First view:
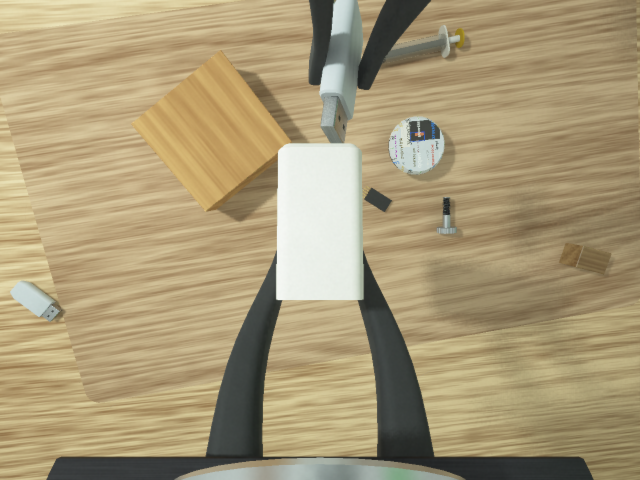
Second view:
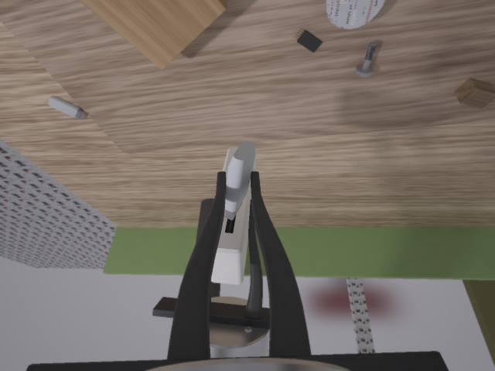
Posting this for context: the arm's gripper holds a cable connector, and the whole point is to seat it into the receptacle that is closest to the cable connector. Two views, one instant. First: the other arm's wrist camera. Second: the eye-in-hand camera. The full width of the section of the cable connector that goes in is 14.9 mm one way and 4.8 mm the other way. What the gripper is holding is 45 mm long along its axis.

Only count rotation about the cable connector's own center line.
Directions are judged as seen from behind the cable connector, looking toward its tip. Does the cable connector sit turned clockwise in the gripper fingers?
yes
